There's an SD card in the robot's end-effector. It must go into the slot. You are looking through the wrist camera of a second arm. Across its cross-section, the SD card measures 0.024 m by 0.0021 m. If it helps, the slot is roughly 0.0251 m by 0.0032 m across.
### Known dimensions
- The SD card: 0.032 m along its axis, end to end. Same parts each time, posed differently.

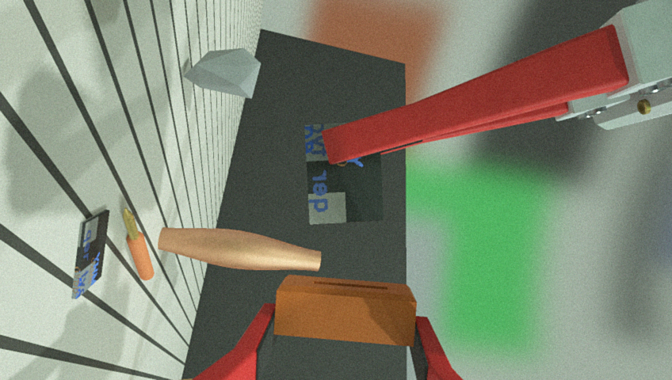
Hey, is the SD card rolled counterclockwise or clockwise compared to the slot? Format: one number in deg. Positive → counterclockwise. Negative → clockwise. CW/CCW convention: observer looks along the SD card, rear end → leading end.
4.5

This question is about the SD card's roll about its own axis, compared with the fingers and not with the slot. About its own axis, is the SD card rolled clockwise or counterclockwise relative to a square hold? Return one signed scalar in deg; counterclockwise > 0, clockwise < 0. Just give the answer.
12.9

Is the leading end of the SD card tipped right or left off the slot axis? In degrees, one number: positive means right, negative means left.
6.9
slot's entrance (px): (350, 285)
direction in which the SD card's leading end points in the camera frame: [0.05, 1.00, 0.04]

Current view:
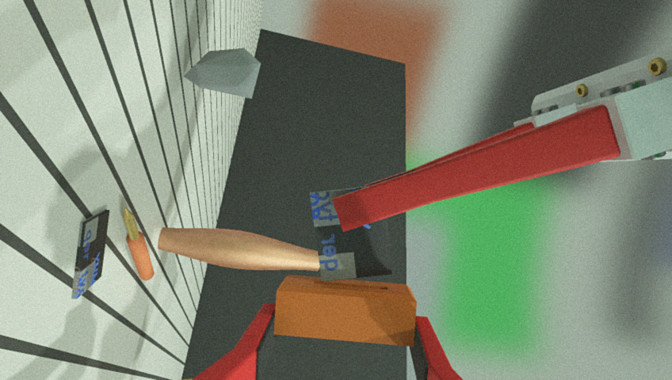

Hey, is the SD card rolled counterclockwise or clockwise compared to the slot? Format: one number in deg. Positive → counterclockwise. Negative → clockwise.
2.8

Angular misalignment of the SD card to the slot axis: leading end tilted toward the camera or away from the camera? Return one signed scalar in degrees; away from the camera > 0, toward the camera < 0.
16.0

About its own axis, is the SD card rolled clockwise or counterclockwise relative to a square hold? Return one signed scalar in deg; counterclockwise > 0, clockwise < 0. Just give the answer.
-2.7

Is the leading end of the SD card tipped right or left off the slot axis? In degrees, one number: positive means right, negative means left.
9.2
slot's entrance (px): (350, 285)
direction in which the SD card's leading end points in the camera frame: [0.11, 0.95, 0.30]

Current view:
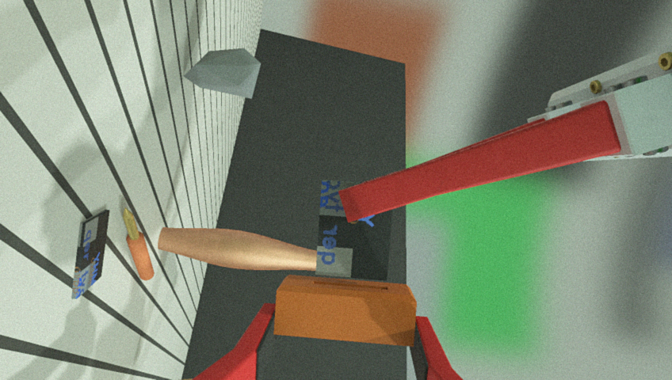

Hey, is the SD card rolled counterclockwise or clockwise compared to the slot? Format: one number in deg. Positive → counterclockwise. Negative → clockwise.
0.0

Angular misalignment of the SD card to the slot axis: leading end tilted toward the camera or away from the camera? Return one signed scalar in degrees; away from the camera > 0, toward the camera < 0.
0.0

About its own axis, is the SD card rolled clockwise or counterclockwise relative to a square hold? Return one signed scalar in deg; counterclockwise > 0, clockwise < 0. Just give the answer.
0.0

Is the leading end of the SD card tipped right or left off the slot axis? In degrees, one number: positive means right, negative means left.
0.0
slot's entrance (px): (350, 285)
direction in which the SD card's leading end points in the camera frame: [-0.07, 1.00, 0.04]

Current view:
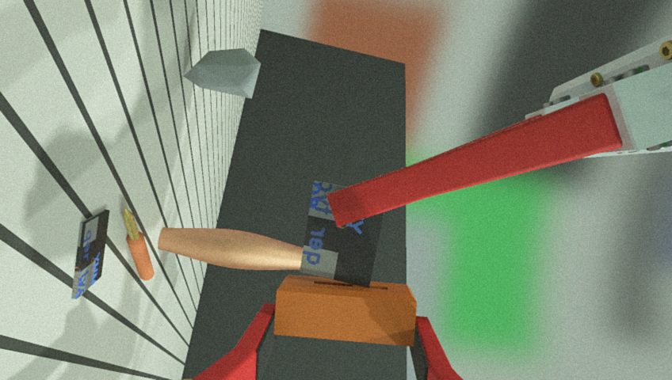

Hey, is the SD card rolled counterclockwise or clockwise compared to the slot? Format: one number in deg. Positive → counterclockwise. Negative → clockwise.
-5.6

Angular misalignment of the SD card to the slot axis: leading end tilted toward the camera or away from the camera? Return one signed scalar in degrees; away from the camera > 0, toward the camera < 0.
9.2

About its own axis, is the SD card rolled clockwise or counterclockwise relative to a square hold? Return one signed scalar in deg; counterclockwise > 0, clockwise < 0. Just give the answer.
-3.4

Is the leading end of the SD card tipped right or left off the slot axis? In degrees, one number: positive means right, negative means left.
-5.9
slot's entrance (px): (350, 285)
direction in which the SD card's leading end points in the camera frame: [-0.17, 0.96, 0.20]

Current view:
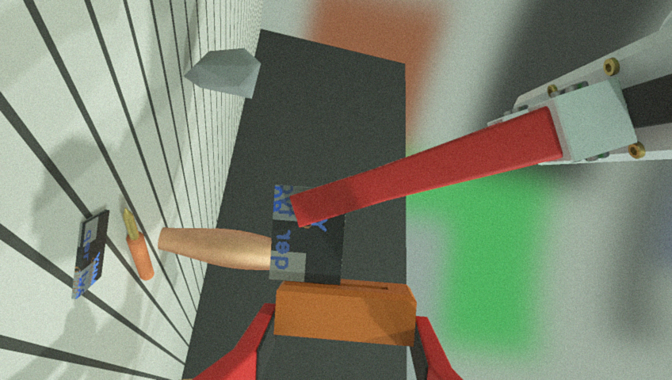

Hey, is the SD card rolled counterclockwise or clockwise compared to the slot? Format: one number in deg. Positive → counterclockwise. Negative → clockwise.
0.0

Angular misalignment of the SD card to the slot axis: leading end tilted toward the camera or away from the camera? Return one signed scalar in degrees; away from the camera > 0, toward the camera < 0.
0.0

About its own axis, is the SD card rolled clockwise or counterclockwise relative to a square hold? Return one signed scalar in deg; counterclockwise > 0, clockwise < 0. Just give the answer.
0.0

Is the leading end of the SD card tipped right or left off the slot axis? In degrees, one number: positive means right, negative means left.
0.0
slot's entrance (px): (350, 285)
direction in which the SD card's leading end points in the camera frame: [-0.07, 1.00, 0.04]

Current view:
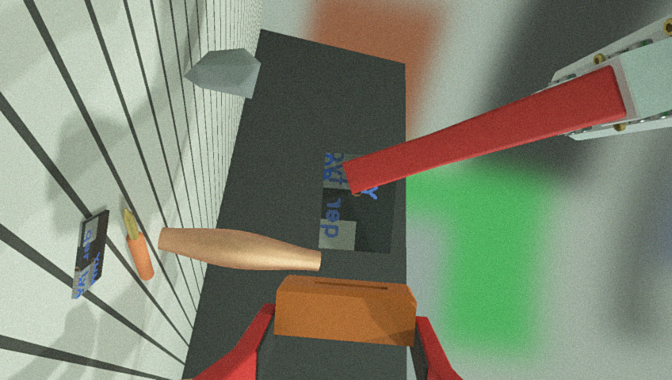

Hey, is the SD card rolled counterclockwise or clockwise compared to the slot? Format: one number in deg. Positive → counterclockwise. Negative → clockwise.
0.0

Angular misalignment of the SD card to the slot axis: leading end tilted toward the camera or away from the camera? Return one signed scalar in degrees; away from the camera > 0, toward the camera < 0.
0.1

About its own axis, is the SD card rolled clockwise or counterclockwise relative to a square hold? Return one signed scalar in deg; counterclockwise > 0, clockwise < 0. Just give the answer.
0.0

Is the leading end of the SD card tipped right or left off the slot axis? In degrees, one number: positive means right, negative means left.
-0.3
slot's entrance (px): (350, 285)
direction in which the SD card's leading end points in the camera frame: [-0.08, 1.00, 0.04]

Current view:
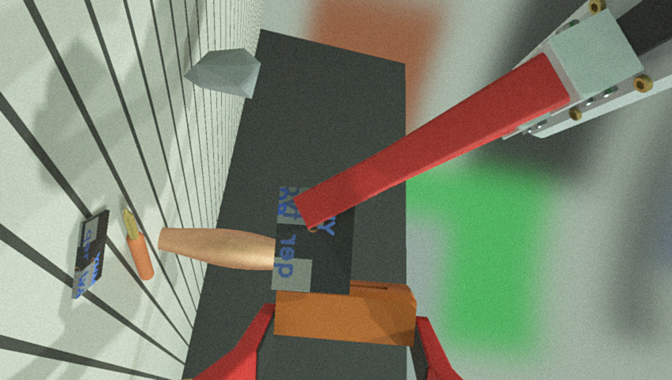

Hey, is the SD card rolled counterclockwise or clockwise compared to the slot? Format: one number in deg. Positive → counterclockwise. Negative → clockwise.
0.0

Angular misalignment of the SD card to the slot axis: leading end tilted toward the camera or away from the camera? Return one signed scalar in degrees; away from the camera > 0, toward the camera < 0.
-10.0

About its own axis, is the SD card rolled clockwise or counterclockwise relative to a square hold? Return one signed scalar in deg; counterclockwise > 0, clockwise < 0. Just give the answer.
0.5

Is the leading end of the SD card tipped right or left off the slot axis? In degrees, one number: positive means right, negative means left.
0.1
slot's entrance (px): (350, 285)
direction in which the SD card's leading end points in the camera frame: [-0.07, 0.99, -0.13]
